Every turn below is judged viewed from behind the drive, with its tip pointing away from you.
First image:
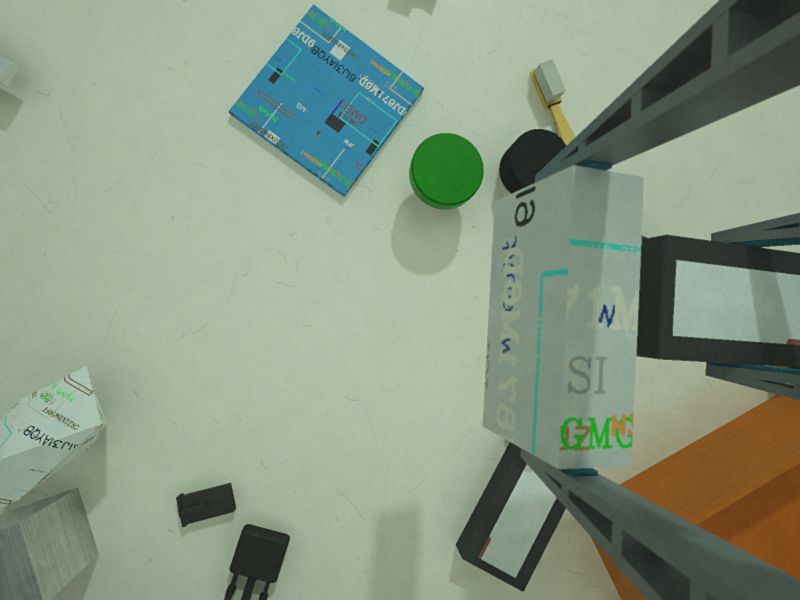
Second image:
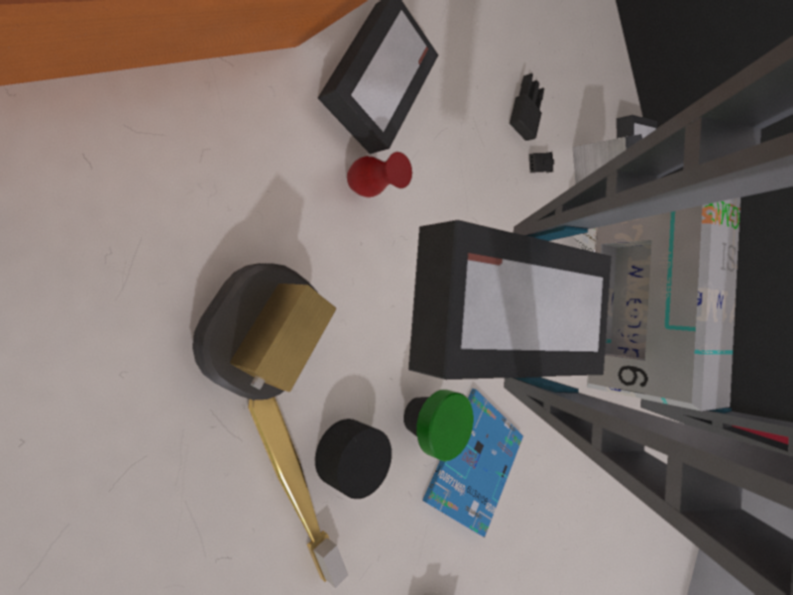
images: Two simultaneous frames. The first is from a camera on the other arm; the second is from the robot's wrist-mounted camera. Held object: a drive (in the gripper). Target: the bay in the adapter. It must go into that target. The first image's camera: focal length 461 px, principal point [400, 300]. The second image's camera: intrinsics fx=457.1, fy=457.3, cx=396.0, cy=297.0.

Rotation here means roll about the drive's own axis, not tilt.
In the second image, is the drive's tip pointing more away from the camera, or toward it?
Away
